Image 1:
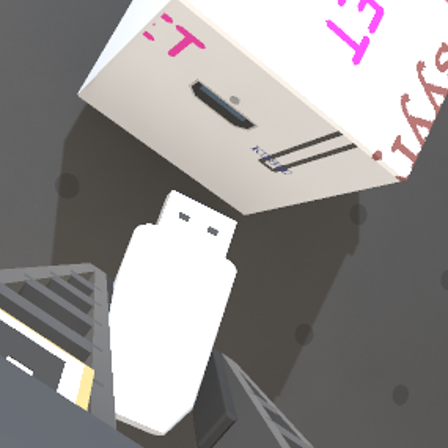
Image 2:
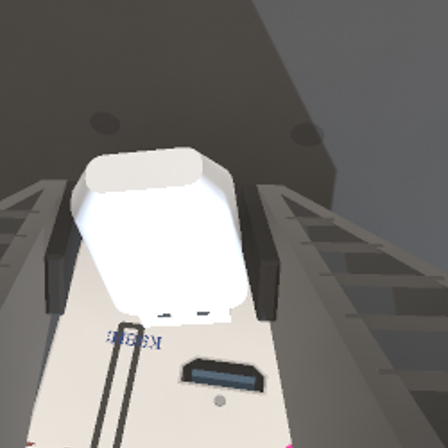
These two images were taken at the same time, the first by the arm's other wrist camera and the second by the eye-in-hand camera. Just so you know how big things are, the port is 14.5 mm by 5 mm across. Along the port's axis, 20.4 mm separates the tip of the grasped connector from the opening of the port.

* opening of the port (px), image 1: [221, 107]
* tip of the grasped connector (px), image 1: [200, 209]
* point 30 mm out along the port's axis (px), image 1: [151, 236]
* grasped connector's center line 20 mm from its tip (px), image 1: [167, 301]
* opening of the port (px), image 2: [223, 374]
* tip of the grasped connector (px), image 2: [186, 311]
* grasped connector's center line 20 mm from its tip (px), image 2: [169, 256]
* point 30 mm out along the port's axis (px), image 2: [223, 274]
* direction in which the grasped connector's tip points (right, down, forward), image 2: [0.20, 0.54, 0.82]
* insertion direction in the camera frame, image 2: [0.10, 0.69, 0.72]
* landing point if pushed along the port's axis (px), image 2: [190, 375]
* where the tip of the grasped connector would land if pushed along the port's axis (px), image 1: [246, 122]

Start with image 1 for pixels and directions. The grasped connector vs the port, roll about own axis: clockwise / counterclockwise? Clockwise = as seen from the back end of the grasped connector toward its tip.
counterclockwise

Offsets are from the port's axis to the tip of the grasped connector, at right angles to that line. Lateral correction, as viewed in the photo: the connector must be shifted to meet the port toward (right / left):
Left

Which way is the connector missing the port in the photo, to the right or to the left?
It's missing it to the right.

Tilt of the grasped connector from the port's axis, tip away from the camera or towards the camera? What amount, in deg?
9° away

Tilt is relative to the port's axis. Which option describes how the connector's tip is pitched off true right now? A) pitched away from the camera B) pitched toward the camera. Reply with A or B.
A

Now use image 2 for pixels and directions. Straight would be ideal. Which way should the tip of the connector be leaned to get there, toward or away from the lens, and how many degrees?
Toward the lens, 10°
